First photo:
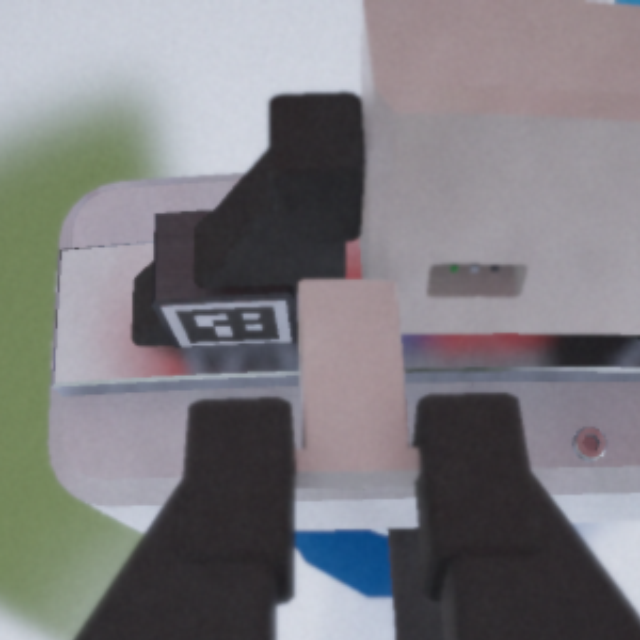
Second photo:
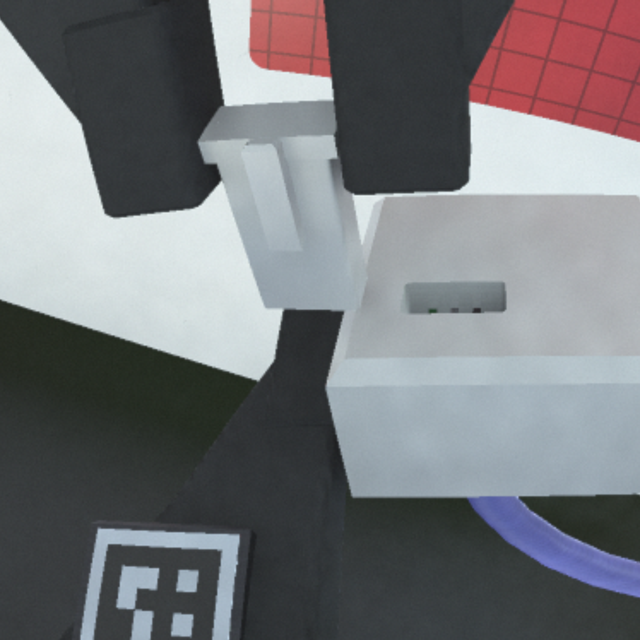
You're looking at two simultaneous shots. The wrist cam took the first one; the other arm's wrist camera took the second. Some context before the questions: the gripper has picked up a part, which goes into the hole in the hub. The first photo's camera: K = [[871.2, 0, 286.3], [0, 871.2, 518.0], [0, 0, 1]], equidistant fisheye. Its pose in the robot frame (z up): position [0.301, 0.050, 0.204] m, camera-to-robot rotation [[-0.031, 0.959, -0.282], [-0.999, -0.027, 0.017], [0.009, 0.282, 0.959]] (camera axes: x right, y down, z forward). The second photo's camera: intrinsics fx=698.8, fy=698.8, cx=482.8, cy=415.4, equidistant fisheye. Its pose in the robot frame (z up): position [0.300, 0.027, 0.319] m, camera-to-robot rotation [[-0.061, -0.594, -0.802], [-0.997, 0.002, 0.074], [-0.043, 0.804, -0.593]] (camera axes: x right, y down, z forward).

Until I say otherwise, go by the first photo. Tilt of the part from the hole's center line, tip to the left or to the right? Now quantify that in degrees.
right, 0.9°
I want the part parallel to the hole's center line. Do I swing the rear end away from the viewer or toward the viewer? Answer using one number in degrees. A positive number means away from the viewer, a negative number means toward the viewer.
-10.7
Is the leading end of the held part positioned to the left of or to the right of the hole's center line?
left
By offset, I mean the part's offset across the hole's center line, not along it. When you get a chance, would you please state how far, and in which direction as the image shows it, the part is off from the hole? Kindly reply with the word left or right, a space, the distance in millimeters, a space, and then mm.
left 12.4 mm
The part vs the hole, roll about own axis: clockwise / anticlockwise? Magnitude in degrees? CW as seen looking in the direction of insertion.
clockwise, 4.1°
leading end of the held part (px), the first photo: x=346, y=289
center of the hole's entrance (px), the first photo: x=476, y=280
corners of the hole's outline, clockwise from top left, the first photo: x=430, y=264, x=529, y=264, x=520, y=297, x=426, y=297
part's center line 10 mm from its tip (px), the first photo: x=351, y=387
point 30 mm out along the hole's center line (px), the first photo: x=518, y=578
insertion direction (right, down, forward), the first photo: [0.00, -0.91, 0.42]
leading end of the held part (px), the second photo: x=316, y=293
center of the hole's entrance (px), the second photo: x=453, y=297
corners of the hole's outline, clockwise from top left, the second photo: x=404, y=282, x=505, y=281, x=506, y=312, x=399, y=314
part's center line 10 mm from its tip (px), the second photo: x=294, y=208
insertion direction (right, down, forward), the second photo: [0.02, 0.71, 0.71]
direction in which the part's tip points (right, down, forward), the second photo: [0.01, 0.56, 0.83]
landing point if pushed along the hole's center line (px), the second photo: x=317, y=301
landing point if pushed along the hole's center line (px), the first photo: x=345, y=282
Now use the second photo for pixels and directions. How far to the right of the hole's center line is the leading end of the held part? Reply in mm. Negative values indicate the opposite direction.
-12.3
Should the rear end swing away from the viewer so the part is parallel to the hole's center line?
yes
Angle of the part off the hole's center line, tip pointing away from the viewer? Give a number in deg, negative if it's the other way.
10.7
